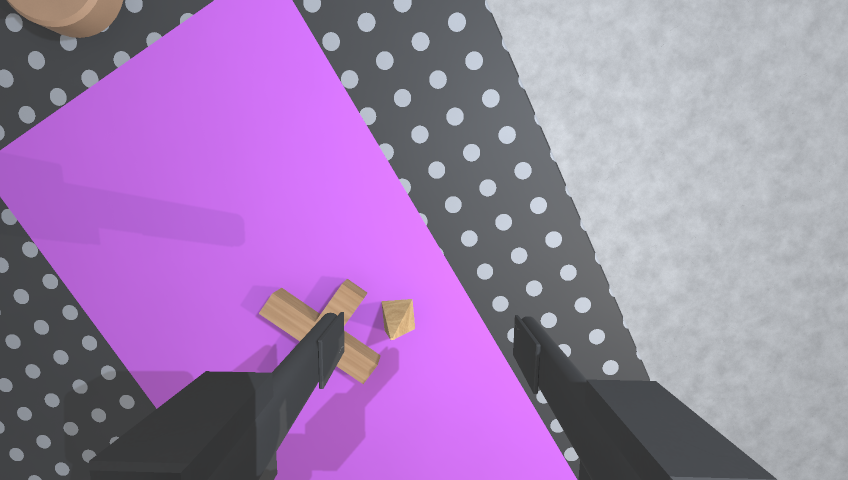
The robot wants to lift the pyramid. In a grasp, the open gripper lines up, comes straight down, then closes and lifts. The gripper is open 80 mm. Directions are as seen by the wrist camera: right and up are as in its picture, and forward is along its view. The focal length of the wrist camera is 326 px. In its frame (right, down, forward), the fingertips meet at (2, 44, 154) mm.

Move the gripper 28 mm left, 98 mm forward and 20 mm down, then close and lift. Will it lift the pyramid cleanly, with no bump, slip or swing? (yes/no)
no

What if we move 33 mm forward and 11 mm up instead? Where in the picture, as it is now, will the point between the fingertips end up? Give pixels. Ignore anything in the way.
(427, 297)

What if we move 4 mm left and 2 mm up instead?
(419, 328)

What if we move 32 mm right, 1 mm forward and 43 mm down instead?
(495, 424)

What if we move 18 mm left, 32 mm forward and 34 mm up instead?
(396, 257)

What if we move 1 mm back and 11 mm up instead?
(428, 310)

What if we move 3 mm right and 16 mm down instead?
(435, 366)

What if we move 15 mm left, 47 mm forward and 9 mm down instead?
(404, 325)

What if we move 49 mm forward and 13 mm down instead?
(427, 331)
